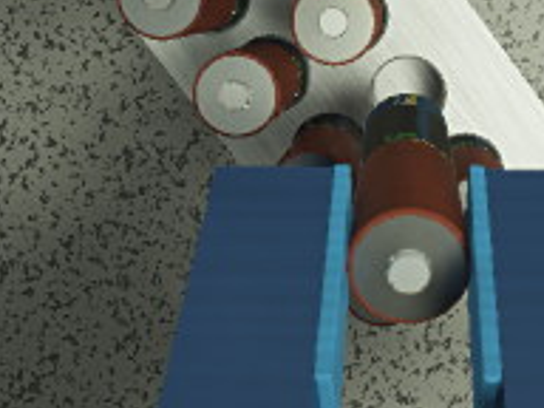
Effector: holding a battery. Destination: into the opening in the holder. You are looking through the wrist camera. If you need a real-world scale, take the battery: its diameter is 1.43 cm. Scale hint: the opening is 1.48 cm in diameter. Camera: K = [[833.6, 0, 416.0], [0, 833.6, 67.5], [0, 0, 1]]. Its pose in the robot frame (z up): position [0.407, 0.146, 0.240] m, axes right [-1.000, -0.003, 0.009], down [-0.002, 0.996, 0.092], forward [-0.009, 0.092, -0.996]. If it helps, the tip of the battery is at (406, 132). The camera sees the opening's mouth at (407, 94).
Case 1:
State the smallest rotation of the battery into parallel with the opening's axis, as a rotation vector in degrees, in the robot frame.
[8, 1, 0]
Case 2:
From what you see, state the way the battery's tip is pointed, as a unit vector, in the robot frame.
[0.01, -0.14, -0.99]
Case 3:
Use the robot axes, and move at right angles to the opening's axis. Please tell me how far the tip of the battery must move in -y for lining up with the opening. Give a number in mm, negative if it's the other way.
3.1
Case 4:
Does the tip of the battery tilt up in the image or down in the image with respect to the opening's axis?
up
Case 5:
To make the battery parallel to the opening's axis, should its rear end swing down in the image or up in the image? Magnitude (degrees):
8 deg up
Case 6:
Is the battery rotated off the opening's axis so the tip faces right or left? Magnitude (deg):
1 deg left
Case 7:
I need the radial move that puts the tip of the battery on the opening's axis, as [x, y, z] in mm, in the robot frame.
[-0.2, -3.1, 0.0]
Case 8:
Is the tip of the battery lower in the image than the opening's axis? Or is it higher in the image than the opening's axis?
lower
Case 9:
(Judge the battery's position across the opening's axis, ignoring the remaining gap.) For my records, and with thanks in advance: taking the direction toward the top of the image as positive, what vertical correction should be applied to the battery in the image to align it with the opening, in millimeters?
+3.1 mm
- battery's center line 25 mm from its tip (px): (407, 186)
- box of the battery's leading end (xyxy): [364, 92, 448, 172]
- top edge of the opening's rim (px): (407, 58)
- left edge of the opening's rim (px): (371, 94)
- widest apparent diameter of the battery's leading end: 83 px
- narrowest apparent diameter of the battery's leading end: 79 px
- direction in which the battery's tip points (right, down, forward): [-0.02, -0.23, 0.97]
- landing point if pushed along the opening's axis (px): (406, 109)
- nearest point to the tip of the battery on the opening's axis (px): (407, 114)
